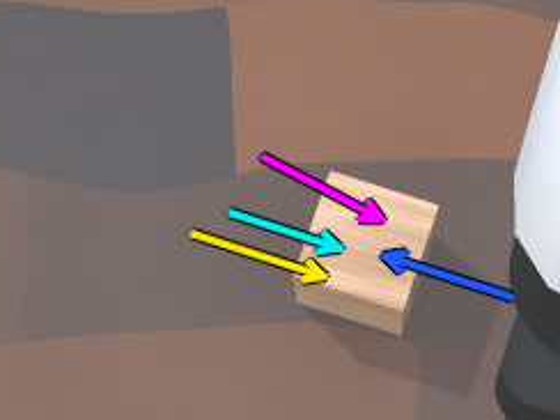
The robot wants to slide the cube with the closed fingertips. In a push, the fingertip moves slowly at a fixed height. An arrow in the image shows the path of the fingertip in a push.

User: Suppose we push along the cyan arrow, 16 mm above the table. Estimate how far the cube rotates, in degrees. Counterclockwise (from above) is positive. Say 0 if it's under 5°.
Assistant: 0
